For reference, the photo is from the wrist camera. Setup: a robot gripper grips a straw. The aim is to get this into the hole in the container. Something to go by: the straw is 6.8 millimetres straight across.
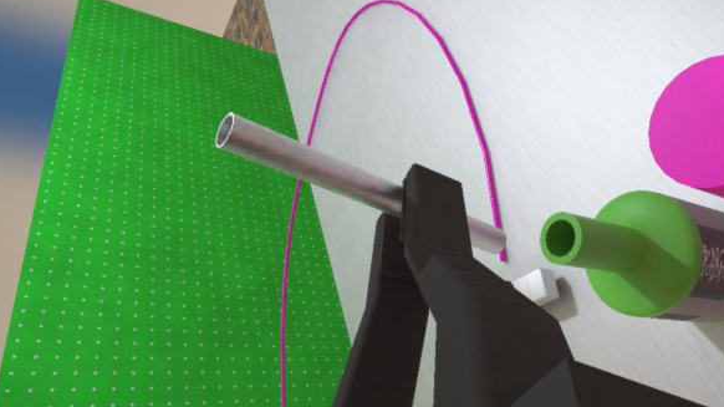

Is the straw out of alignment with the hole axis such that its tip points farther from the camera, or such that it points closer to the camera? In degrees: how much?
Farther, 5 deg

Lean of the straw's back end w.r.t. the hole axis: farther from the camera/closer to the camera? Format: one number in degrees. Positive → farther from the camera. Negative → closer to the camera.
-5

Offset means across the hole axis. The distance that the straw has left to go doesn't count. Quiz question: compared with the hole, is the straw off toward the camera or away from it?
Toward it

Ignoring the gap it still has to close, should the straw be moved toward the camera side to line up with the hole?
No

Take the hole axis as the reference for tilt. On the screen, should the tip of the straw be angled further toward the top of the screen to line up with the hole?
Yes

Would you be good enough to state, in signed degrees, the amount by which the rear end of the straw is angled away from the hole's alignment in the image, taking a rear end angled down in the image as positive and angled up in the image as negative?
-9°
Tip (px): [496, 241]
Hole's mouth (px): [560, 238]
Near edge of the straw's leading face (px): [506, 243]
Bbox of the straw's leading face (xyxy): [486, 229, 506, 254]
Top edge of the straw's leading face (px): [499, 229]
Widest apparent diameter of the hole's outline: 38 px
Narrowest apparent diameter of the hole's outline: 29 px
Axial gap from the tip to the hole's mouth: 26.6 mm
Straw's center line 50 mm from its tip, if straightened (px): [323, 212]
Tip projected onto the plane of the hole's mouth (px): [564, 252]
